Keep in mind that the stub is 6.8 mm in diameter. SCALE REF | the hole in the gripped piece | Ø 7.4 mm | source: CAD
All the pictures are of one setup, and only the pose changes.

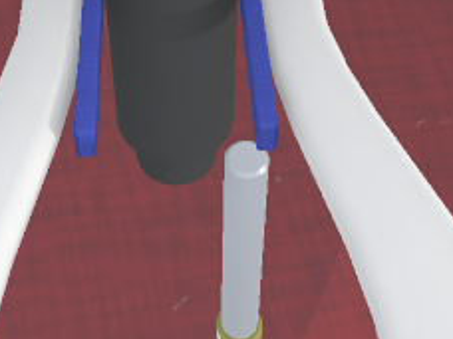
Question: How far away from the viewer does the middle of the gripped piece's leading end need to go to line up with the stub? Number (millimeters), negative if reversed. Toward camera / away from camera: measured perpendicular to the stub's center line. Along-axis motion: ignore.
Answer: 1.8

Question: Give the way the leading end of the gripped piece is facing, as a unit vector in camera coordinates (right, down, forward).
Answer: [0.02, 0.75, 0.66]

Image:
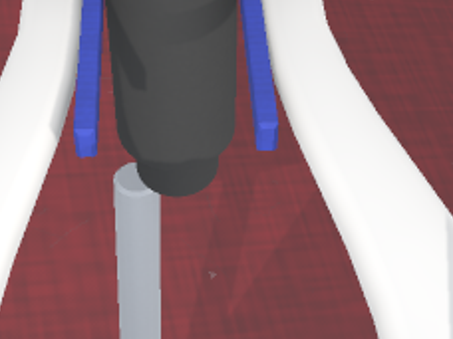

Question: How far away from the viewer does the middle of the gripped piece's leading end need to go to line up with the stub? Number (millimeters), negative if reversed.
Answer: -0.4

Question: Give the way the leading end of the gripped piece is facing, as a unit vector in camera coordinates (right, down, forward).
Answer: [0.02, 0.79, 0.61]

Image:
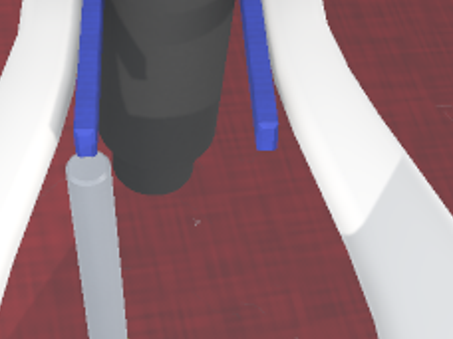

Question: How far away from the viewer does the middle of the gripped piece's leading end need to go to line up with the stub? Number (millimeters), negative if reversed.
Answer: 3.6

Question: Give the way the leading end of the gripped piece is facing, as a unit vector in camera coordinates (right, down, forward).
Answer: [-0.08, 0.79, 0.61]

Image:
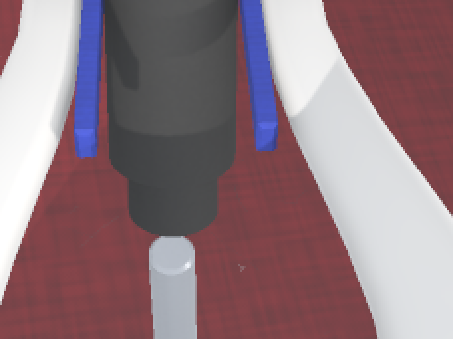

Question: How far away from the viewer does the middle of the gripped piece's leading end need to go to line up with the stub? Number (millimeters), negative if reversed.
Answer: 3.4

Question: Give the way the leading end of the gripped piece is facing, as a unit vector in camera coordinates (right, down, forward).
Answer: [0.01, 0.95, 0.33]

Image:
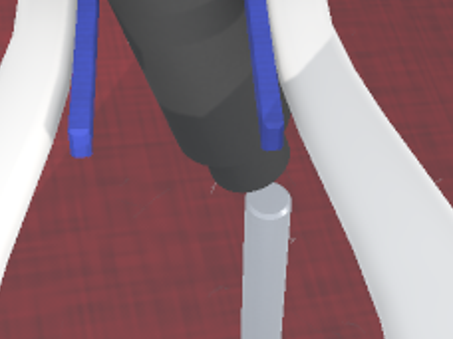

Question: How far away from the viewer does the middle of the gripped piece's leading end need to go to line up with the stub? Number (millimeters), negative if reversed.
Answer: -1.2

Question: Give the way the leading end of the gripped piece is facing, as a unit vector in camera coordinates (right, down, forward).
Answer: [0.31, 0.77, 0.56]

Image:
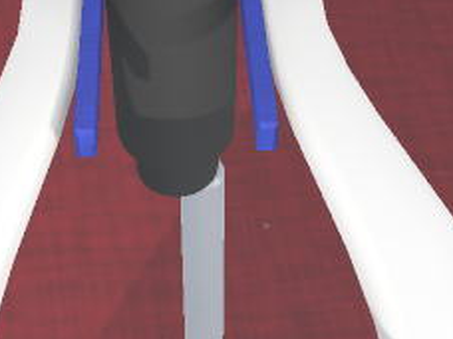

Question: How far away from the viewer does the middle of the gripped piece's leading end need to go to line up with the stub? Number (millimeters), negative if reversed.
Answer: 2.1

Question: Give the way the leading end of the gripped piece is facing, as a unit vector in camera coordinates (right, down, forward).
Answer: [0.02, 0.79, 0.61]

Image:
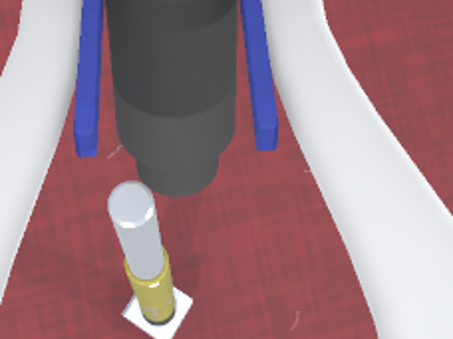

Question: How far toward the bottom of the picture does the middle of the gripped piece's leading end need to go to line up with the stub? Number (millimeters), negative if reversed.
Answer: 5.1

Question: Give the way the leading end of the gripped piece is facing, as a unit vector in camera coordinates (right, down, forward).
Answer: [0.02, 0.79, 0.61]

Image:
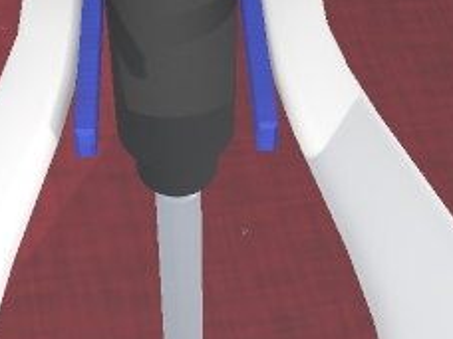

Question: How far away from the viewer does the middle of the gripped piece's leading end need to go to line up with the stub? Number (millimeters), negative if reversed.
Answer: 0.0

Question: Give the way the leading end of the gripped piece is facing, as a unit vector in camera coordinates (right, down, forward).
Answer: [0.02, 0.79, 0.61]
